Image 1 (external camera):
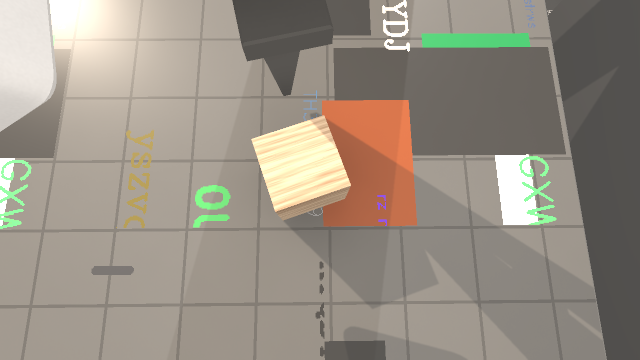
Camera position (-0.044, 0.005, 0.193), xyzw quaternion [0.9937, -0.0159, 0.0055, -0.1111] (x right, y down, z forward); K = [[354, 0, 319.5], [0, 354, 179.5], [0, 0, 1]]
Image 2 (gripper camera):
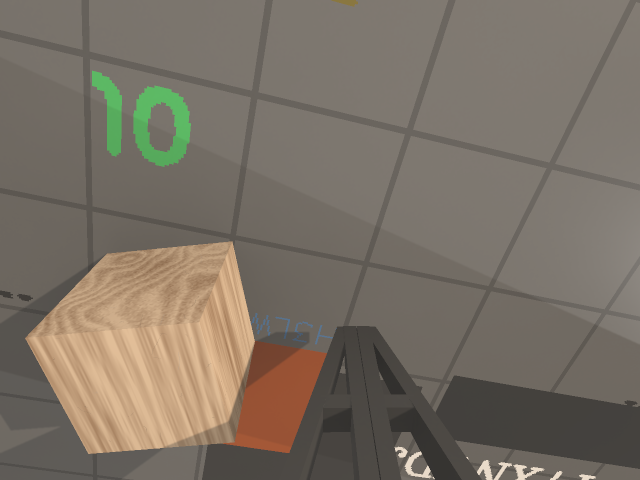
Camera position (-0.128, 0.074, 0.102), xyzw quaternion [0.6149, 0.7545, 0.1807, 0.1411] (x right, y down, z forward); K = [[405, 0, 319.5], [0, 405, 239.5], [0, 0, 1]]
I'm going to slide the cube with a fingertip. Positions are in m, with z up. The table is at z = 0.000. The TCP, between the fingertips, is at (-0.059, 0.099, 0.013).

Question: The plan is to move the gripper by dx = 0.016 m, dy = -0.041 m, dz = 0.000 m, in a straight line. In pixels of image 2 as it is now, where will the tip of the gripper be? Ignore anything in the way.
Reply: (202, 353)

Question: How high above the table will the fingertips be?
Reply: 0.013 m

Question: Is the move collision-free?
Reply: No

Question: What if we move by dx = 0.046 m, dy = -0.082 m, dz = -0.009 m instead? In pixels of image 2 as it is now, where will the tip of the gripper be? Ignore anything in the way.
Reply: (74, 385)

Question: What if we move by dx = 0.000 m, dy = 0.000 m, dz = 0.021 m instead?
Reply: (364, 392)
